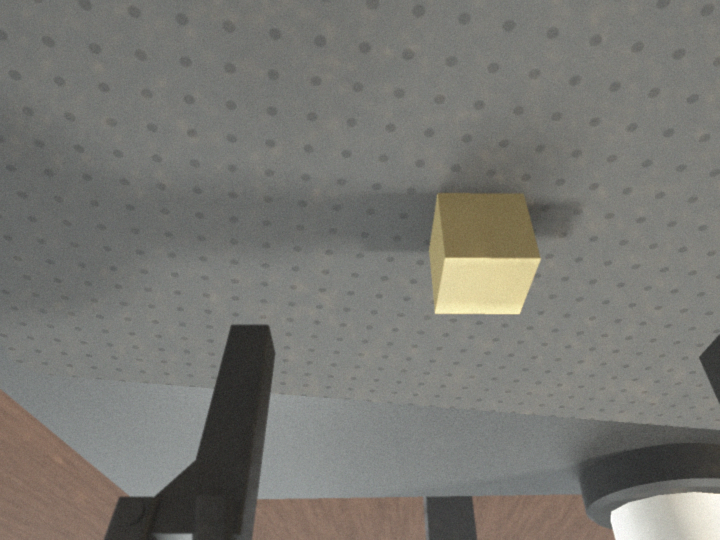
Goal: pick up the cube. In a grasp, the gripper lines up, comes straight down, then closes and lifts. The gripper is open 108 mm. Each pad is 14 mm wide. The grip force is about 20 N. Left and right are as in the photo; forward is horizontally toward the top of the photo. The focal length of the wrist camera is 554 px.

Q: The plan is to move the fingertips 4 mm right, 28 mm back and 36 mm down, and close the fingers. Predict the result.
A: The fingers miss it, and close on air.

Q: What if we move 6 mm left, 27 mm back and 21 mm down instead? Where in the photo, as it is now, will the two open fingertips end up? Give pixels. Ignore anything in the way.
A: (272, 328) and (622, 331)

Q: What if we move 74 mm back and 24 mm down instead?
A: (303, 392) and (589, 394)

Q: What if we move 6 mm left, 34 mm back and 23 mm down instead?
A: (274, 335) and (611, 337)
